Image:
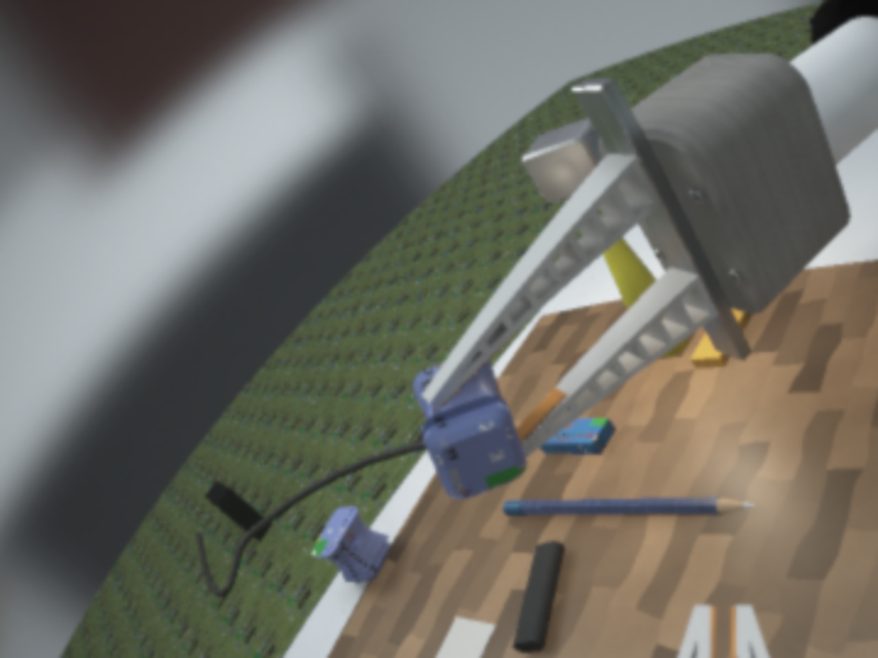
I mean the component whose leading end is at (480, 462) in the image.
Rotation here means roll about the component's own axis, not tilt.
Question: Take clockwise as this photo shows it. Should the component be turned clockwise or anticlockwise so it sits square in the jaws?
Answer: anticlockwise
